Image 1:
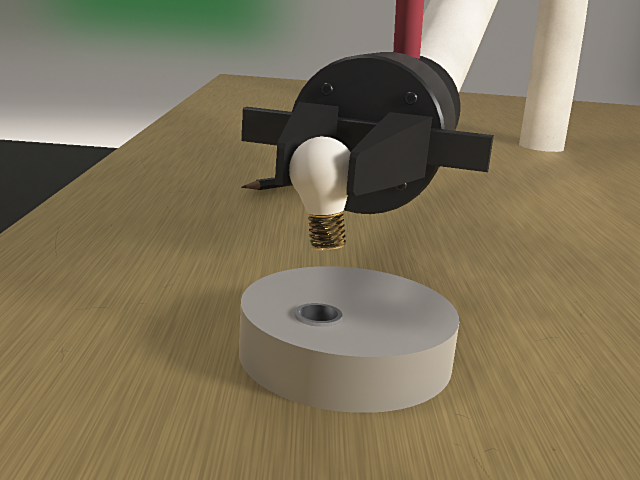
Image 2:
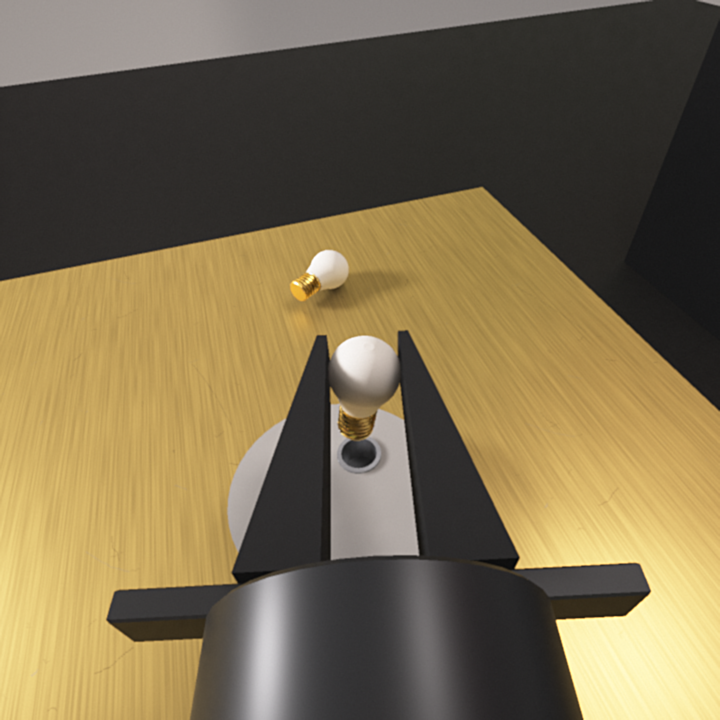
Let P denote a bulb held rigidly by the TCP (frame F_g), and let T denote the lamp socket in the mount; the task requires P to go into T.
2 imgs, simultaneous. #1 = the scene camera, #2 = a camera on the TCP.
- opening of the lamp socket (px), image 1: (318, 312)
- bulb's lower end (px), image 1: (328, 245)
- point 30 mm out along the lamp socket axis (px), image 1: (325, 227)
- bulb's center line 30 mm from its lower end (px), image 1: (321, 155)
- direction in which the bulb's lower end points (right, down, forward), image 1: [0.08, 0.96, 0.28]
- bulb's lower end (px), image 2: (355, 426)
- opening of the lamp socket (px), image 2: (358, 452)
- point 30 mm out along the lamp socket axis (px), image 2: (354, 399)
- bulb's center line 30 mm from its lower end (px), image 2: (366, 361)
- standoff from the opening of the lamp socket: 22.2 mm
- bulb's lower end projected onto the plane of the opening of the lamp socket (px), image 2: (358, 464)
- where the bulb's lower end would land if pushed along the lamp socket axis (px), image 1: (323, 307)
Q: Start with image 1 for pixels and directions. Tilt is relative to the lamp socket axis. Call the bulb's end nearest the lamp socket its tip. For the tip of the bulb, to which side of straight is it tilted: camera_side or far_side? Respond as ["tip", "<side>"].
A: ["tip", "camera_side"]
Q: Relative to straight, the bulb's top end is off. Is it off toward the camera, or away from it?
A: away
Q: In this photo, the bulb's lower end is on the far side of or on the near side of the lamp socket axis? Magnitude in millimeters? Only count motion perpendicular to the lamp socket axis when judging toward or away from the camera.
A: far side, 4.7 mm
